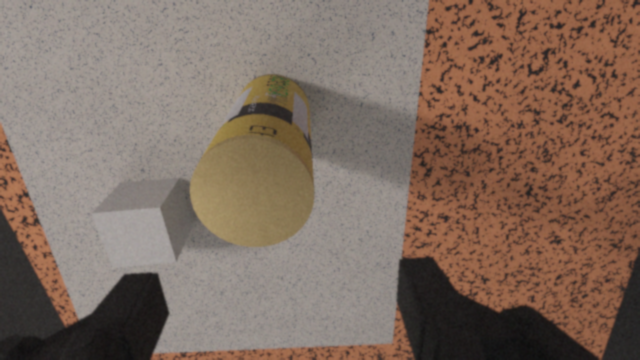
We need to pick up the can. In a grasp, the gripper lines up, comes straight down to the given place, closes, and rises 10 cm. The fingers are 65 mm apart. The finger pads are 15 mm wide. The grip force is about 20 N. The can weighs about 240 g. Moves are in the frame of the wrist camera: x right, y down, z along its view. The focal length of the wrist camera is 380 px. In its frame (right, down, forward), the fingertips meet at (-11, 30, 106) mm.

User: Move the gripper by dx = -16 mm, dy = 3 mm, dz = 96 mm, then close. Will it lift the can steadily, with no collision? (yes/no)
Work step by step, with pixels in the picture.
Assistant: Open fingertips: (208, 244) and (330, 237)
Their height above the table: 110 mm
Way in: clear.
Between the pads: nothing. They close 6 mm to the side of it.
Answer: no

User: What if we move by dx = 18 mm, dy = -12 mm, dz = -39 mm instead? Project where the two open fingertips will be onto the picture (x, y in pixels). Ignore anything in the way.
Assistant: (175, 292) and (543, 271)

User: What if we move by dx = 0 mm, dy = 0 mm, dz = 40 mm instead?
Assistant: (207, 261) and (376, 252)

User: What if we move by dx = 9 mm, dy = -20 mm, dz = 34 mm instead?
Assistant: (227, 210) and (403, 201)

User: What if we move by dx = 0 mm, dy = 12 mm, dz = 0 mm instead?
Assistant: (164, 335) and (397, 321)

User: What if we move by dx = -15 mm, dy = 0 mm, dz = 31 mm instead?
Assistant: (159, 267) and (339, 257)

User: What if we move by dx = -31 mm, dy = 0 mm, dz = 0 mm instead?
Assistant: (54, 293) and (288, 279)

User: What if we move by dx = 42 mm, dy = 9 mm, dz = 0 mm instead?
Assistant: (317, 326) and (548, 312)

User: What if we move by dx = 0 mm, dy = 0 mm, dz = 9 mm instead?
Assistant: (176, 284) and (391, 271)
